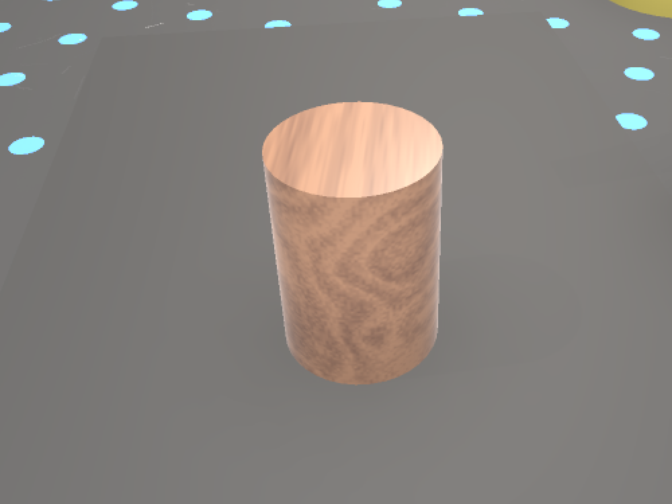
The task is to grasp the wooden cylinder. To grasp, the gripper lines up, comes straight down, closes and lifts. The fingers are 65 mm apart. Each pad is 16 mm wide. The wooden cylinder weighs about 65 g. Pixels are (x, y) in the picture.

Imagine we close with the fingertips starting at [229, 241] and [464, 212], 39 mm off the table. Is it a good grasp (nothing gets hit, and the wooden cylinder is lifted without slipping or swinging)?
Yes
